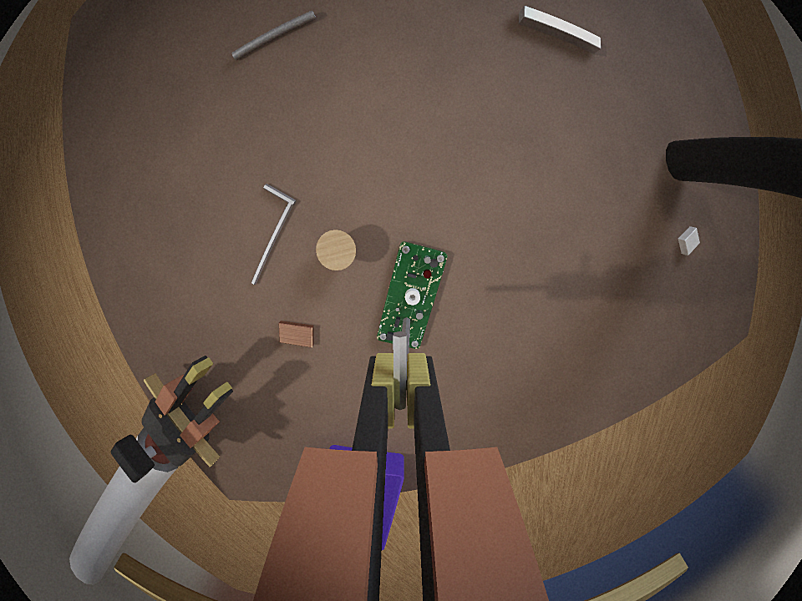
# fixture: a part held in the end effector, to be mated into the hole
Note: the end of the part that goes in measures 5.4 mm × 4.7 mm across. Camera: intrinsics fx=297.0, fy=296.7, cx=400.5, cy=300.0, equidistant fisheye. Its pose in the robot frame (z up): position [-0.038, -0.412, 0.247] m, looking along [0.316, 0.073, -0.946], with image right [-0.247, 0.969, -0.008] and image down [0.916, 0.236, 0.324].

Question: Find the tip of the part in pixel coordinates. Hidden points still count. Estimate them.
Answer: (406, 320)

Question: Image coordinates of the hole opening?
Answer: (412, 297)

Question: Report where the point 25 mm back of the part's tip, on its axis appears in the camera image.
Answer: (405, 337)

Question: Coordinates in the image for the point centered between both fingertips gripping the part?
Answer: (401, 374)

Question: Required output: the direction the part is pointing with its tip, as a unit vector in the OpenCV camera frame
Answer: [0.05, -0.32, 0.95]

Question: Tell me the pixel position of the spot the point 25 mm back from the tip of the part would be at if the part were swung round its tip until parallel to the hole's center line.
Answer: (407, 337)

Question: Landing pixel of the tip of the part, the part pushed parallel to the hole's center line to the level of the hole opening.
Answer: (406, 295)

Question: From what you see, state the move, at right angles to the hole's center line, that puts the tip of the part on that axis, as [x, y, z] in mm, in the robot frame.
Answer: [0.3, 5.7, 0.0]

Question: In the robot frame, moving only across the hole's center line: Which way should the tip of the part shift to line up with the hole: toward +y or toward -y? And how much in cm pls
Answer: 0.57 cm +y

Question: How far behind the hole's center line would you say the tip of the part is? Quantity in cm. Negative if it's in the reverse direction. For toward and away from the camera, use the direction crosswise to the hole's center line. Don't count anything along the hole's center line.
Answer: -0.21

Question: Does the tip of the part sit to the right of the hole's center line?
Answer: no

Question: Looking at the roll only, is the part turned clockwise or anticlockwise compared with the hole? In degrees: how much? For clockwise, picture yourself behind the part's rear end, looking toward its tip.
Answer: Can't tell exactly from this view: probably between 4.0 degrees clockwise and 34.0 degrees anticlockwise. I'd look again from closer, or from another side.

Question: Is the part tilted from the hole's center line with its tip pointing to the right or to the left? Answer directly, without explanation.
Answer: right

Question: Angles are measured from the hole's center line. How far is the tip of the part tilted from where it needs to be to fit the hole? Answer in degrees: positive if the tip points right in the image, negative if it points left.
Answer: +2.3°

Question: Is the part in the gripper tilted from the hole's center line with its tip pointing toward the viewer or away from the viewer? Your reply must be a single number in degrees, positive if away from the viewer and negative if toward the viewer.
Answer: +0.6

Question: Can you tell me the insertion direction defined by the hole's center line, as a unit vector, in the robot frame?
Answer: [0.00, 0.00, -1.00]

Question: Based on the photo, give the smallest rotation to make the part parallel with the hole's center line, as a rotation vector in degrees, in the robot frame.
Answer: [-2, 0, 0]

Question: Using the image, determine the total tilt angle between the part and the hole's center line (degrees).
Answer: 2.4
